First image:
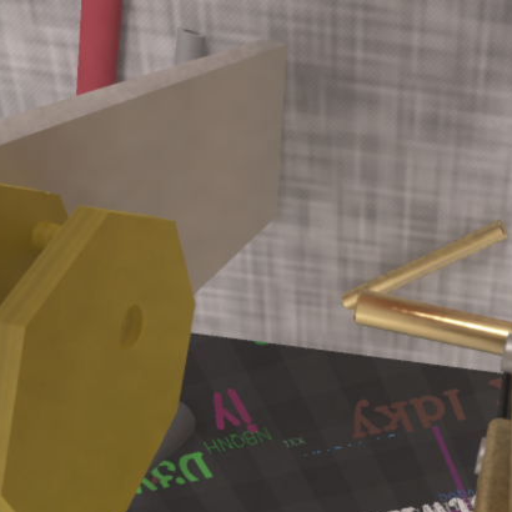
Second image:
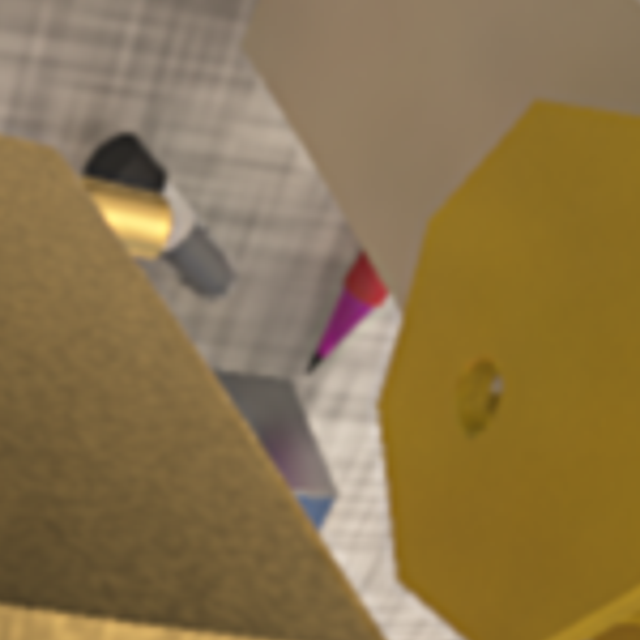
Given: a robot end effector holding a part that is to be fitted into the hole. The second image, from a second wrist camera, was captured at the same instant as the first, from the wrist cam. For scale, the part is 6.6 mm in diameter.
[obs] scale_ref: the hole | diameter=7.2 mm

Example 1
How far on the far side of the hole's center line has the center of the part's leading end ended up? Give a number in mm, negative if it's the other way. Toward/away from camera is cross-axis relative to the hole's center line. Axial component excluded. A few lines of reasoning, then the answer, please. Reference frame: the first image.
The first image: tip at [357, 305], hole at [133, 328]
The second image: tip at [161, 228], hole at [476, 396]
Let g be the gap along the axis, d the offset away from the first image's camera, and s the offset downward in the first image
s ≈ -11.6 mm
In the first image it looks 34.0 mm out along the axis: 0.92 g + 0.4 d + 0.02 s = 34.0
In the second image it looks -10.5 mm across the axis (down is positive): -0.89 d - 0.46 s = -10.5
Solving: g = 29.5 mm, d = 17.8 mm
Answer: +17.8
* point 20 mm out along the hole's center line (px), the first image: [263, 355]
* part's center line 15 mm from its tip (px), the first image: [438, 323]
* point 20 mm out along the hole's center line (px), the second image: [304, 362]
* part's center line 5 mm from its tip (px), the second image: [116, 218]
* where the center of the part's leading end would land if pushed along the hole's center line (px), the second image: [402, 283]
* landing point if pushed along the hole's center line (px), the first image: [193, 269]
